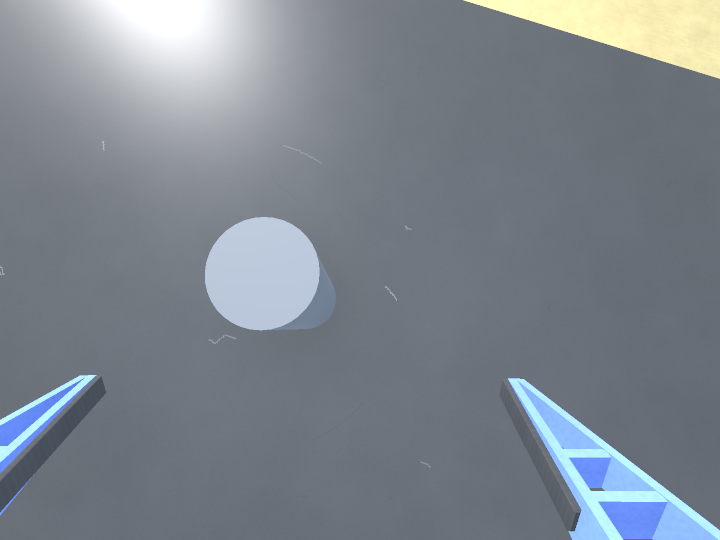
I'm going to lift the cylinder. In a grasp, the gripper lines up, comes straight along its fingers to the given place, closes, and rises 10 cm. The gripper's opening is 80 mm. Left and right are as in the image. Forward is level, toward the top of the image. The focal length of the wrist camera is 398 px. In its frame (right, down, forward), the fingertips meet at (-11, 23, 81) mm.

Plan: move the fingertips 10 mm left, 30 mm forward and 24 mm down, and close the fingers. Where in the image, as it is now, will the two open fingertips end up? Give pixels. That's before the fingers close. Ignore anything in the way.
(133, 257) and (428, 260)

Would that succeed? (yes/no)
yes
